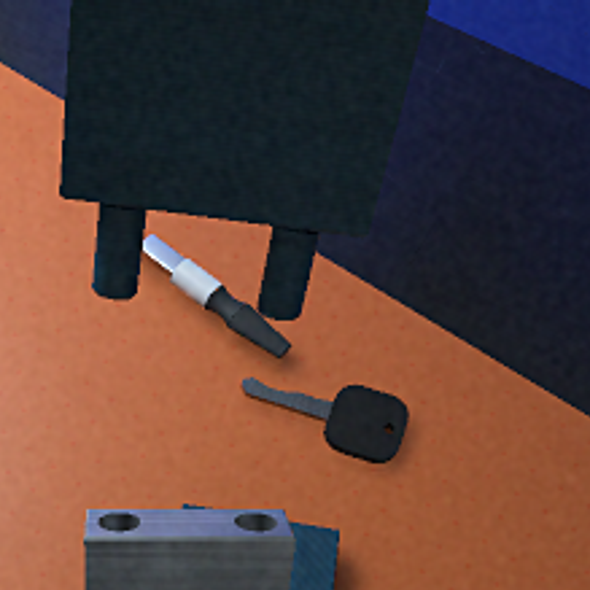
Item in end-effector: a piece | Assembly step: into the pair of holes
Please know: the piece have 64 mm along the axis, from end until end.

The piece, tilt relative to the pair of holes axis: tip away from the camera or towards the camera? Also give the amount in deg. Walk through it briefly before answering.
If it were straight, the piece would be seen about 79° from end-on
It's seen about 78° from end-on
Its tail end leans 79 - 78 = 1° towards the camera, so its tip points away from the camera
=> Away, 1 degree
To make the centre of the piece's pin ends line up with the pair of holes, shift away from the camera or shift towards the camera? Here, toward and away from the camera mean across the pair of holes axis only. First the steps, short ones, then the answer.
Tip at x=196, y=306, pair of holes at x=187, y=522
Gap along the axis ≈ 31.1 mm
Pushed straight in, it lands at x=184, y=533
Its miss has a component of 11.1 px towards the camera
Scale that way ≈ 3.01 px/mm
Offset = 11.1 / 3.01 = 3.7 mm
=> Away
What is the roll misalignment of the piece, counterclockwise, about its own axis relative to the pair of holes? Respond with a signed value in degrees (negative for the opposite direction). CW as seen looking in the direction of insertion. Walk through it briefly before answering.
Across its tip, its midline runs from x=92, y=293 to x=298, y=319
Matched to the pair of holes, that would run from x=92, y=293 to x=298, y=318
So it's rolled about 1° clockwise
=> -1
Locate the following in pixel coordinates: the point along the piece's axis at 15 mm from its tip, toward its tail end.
x=218, y=166
